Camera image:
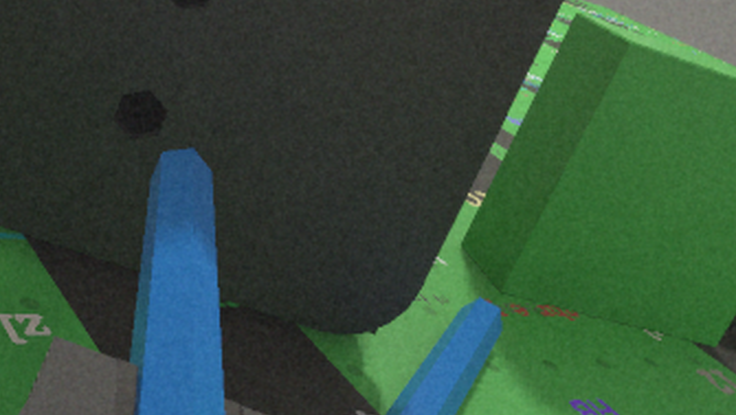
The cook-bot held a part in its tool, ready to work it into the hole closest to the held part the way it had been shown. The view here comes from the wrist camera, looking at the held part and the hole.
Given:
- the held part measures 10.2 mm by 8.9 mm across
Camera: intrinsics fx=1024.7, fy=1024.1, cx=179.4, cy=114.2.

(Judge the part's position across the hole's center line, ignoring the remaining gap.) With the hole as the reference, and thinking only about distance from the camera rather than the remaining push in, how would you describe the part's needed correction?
Closer to the camera
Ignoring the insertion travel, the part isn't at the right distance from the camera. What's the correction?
Bring it closer to the camera.
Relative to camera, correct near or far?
Near
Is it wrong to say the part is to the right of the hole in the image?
No
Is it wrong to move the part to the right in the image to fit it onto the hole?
Yes
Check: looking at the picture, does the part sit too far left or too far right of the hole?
Too far right
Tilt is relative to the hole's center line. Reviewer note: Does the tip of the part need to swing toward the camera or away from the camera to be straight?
The tip needs to swing 2.5° toward the camera.
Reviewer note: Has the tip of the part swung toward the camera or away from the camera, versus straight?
The tip has swung 2.5° away from the camera.
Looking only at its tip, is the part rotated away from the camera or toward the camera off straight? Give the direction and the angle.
Away from the camera, 2.5°
